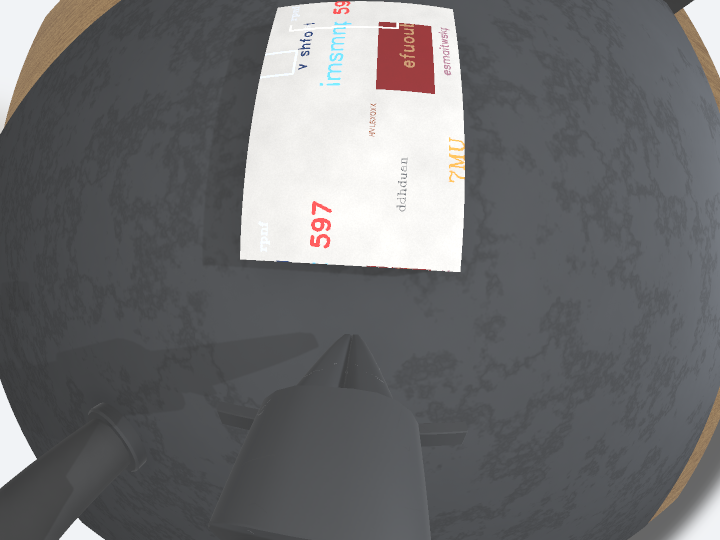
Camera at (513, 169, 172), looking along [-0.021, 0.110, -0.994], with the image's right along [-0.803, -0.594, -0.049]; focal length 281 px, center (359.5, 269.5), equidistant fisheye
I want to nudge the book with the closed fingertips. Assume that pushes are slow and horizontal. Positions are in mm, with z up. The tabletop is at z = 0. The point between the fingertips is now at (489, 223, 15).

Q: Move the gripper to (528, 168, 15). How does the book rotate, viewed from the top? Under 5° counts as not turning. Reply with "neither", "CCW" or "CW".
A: neither

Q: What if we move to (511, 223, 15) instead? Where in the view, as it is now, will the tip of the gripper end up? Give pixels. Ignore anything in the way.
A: (320, 318)

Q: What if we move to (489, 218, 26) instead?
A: (355, 341)

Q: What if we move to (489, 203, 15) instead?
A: (372, 314)
